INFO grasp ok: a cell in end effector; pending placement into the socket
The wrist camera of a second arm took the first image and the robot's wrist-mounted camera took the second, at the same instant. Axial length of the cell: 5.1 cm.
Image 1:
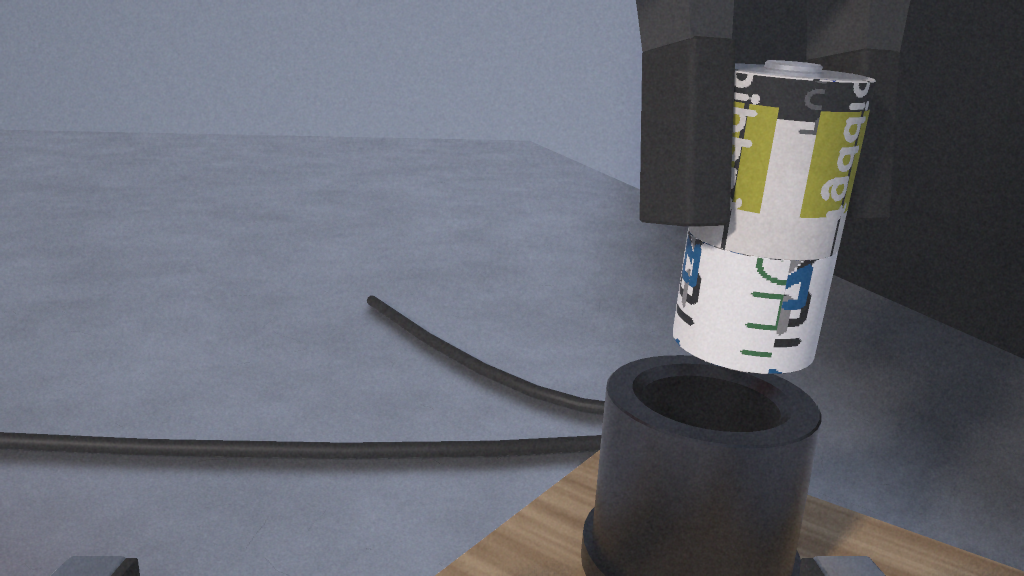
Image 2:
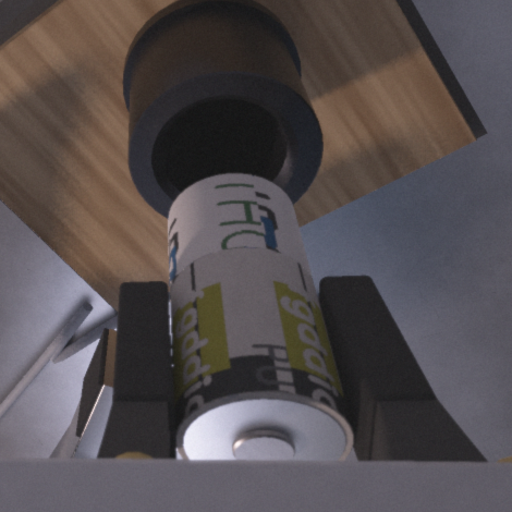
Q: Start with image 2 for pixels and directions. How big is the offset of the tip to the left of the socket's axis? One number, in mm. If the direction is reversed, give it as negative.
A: 1.0
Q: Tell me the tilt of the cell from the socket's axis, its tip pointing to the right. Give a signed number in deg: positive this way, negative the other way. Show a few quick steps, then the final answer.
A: Tip at (230, 221)
50 mm back along its center line: (262, 445)
If it were straight, that would be at (266, 434)
The difference has a component of 5.9 px to the left
At about 6.93 px/mm, that's 5.9 / 6.93 = 0.9 mm
Its back end leans asin(0.9 / 50) = 1° that way, so its tip points to the right
Answer: 1
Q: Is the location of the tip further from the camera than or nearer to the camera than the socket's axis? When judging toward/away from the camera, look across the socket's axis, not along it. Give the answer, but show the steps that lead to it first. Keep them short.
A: Image 2: tip at (230, 221), socket at (223, 158)
Image 1: tip at (741, 344), socket at (711, 394)
Let g be the gap along the axis, d the offset away from image 2's camera, and s the offset to the right in image 2
s ≈ -1.0 mm
In image 2 it looks 13.1 mm out along the axis: 0.56 g + 0.83 d = 13.1
In image 1 it looks 10.3 mm out along the axis: 0.92 g - 0.27 d + 0.29 s = 10.3
Solving: g = 13.5 mm, d = 6.7 mm
Answer: Further
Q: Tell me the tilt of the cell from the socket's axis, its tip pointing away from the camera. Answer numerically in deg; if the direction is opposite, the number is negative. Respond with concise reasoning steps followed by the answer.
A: Tip at (230, 221)
50 mm back along its center line: (262, 445)
If it were straight, that would be at (266, 434)
The difference has a component of 10.7 px further from the camera
At about 4.07 px/mm, that's 10.7 / 4.07 = 2.6 mm
Its back end leans asin(2.6 / 50) = 3° that way, so its tip points nearer to the camera
Answer: -3
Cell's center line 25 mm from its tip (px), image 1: (765, 216)
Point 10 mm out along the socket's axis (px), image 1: (717, 348)
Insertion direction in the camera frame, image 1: [-0.05, 0.95, 0.30]
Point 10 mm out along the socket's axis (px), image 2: (228, 185)
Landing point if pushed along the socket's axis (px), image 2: (223, 183)
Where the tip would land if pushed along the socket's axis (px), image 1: (731, 409)
